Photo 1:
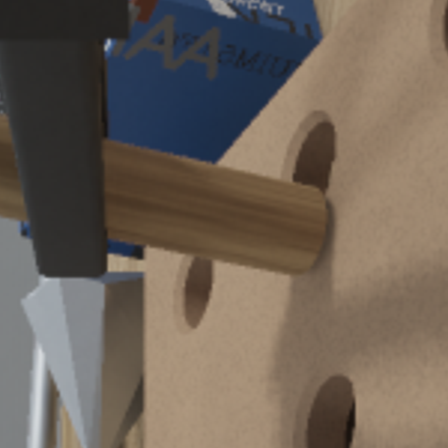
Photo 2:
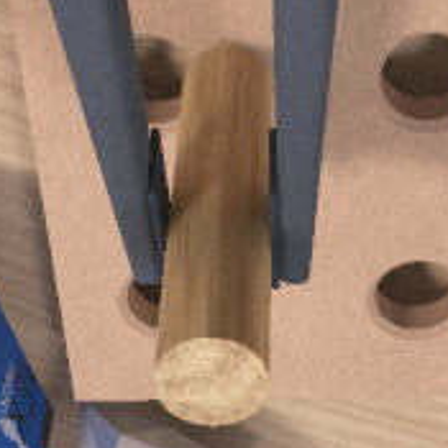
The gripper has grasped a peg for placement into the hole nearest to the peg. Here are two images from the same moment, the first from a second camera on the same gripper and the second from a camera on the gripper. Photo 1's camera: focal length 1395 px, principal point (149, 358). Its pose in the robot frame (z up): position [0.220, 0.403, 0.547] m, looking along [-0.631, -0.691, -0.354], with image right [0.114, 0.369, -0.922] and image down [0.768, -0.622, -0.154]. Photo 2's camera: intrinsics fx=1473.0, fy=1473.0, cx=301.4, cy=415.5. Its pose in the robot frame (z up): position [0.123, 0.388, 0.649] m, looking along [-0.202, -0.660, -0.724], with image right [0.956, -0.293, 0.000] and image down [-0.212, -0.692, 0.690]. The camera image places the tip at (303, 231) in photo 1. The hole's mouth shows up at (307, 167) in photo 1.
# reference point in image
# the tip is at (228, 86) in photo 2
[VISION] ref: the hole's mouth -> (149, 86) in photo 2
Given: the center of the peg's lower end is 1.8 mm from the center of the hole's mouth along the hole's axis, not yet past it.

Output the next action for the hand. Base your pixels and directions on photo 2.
Shift the peg 11.7 mm left and 2.7 mm away from the camera. Then slide it straight in.
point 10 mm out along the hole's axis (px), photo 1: (248, 154)
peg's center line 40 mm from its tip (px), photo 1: (48, 176)
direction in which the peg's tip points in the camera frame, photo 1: [0.91, 0.15, 0.38]
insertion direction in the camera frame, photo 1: [0.92, 0.15, 0.35]
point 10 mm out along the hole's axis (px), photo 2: (144, 122)
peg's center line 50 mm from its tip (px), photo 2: (216, 292)
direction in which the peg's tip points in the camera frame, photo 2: [-0.01, -0.67, 0.74]
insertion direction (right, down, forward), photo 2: [0.00, -0.69, 0.72]
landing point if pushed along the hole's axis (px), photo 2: (228, 80)
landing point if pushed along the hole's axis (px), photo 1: (313, 234)
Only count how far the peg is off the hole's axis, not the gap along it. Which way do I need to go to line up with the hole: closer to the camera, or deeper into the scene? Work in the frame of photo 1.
Deeper into the scene.
